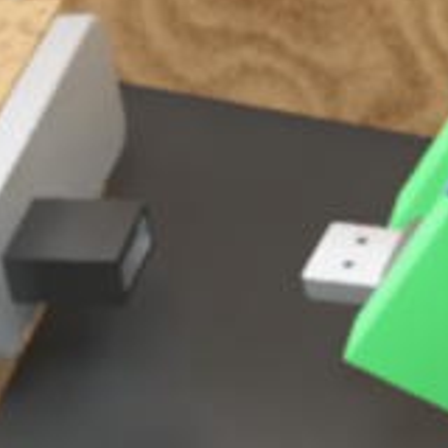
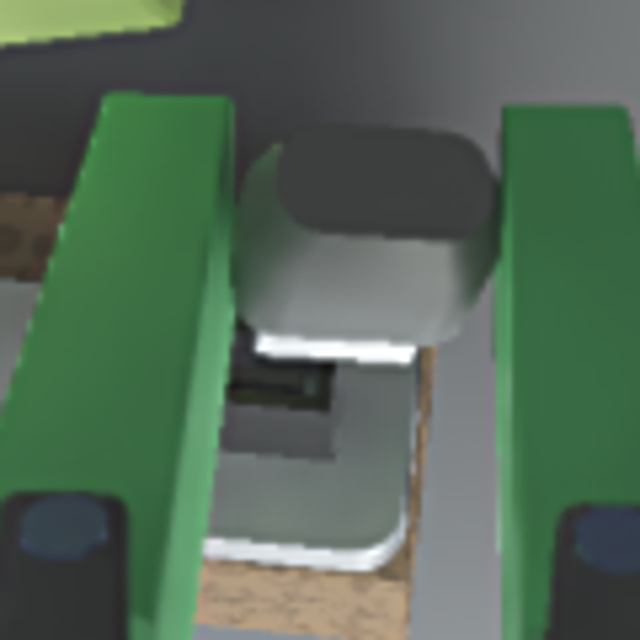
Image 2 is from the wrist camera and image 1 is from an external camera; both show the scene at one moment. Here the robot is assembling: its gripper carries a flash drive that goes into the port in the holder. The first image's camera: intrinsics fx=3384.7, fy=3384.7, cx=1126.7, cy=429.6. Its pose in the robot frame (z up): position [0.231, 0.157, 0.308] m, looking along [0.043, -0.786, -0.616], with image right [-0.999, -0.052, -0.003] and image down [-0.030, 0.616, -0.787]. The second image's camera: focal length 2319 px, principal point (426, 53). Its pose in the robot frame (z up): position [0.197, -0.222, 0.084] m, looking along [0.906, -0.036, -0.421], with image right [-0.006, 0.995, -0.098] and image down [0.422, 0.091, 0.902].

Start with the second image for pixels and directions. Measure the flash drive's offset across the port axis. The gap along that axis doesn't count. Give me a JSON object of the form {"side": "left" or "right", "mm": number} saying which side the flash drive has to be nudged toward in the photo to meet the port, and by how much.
{"side": "left", "mm": 7.3}
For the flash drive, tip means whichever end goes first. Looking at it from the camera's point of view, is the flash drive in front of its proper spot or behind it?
front
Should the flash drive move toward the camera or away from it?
away
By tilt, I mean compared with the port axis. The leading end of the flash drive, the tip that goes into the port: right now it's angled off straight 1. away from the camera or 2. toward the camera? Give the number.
1
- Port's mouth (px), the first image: (135, 252)
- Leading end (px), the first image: (320, 260)
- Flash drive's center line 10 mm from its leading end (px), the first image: (386, 268)
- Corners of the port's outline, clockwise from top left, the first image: (144, 213), (150, 242), (126, 292), (119, 263)
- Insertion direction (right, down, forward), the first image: [-1.00, -0.03, 0.04]
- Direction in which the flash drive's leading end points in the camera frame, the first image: [-0.98, -0.12, 0.15]
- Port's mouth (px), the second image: (249, 361)
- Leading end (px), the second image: (333, 330)
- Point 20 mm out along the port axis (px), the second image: (234, 288)
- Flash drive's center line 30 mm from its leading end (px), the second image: (382, 191)
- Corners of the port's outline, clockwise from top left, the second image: (184, 327), (323, 340), (316, 396), (175, 382)
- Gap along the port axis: 30.7 mm
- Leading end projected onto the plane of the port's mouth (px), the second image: (344, 438)
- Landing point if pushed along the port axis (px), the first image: (109, 254)
